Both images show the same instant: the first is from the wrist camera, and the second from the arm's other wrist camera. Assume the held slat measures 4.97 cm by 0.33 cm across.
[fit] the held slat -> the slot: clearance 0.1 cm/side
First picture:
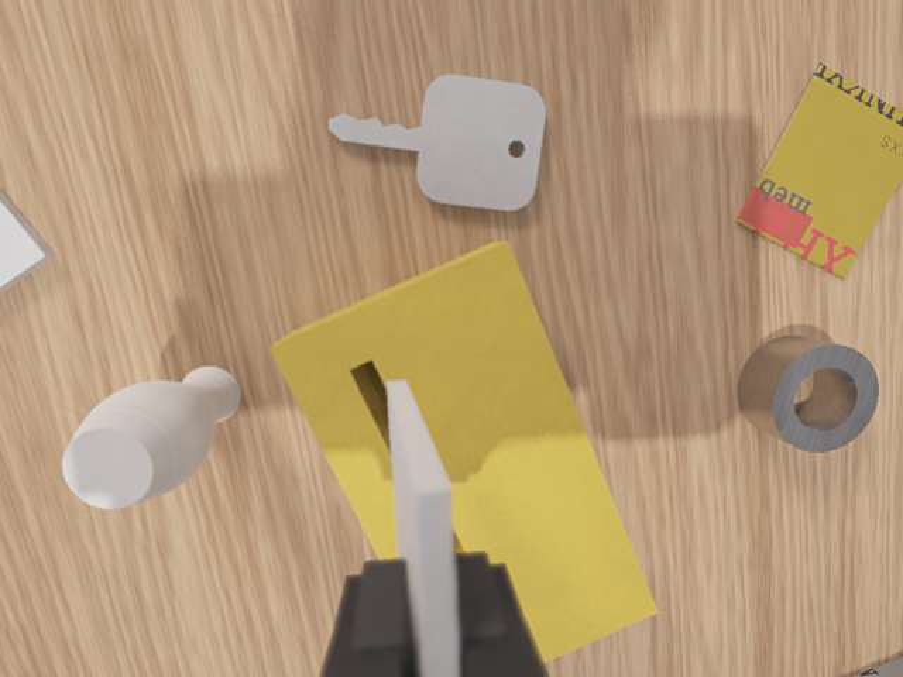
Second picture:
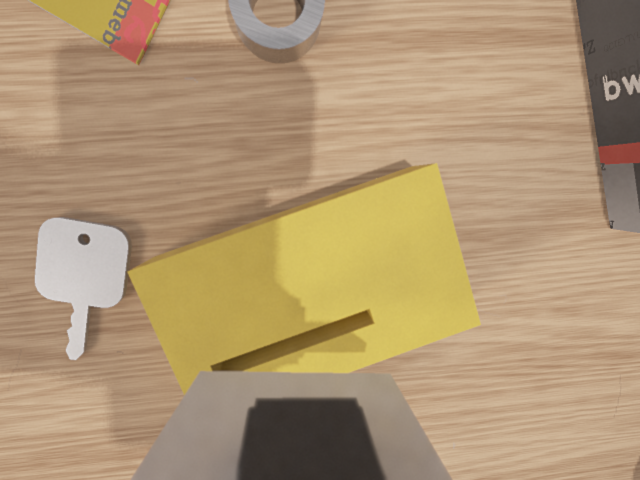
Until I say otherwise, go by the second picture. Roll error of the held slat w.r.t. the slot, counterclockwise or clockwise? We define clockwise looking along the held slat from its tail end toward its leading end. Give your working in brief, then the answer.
Across its leading end, its midline runs from (200, 377) to (389, 379)
Matched to the slot, that would run from (206, 410) to (385, 345)
So it's rolled about 21° clockwise
Final answer: Clockwise

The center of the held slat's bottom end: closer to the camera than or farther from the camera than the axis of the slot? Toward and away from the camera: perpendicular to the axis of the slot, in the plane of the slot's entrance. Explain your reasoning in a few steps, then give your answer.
The second picture: leading end at (296, 378), slot at (293, 344)
The first picture: leading end at (404, 512), slot at (412, 470)
Let g be the gap along the axis, d the offset away from the second picture's camera, and s the offset to the right in the second picture
s ≈ 0.6 mm
In the second picture it looks 8.5 mm out along the axis: 0.43 g + 0.9 d - 0.01 s = 8.5
In the first picture it looks -1.6 mm across the axis (right is positive): -1.0 d + 0.1 s = -1.6
Solving: g = 16.3 mm, d = 1.7 mm
Final answer: Farther

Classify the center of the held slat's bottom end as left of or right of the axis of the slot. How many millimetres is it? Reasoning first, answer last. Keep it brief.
Leading end at (296, 378), slot at (293, 344)
Gap along the axis ≈ 16.3 mm
Pushed straight in, it lands at (295, 349)
Its miss has a component of 1.9 px right
Scale that way ≈ 3.27 px/mm
Offset = 1.9 / 3.27 = 0.6 mm
Final answer: 0.6 mm right

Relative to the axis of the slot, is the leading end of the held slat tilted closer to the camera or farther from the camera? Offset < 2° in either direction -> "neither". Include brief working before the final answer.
Leading end at (296, 378)
10 mm back along its center line: (296, 397)
If it were straight, that would be at (297, 401)
The difference has a component of 3.9 px closer to the camera
At about 3.89 px/mm, that's 3.9 / 3.89 = 1.0 mm
Its tail end leans asin(1.0 / 10) = 6° that way, so its leading end points farther from the camera
Final answer: Farther

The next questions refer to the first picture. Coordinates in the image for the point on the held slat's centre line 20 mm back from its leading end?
(416, 576)

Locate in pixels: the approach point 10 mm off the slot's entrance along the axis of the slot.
(412, 492)

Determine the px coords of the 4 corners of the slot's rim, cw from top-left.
(348, 369), (372, 359), (470, 563), (448, 572)

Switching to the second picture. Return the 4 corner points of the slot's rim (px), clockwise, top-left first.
(209, 365), (369, 308), (374, 323), (216, 380)

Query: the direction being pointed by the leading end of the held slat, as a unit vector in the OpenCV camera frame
[-0.05, -0.07, 1.00]

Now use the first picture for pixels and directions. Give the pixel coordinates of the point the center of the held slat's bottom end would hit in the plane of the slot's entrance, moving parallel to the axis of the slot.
(404, 474)
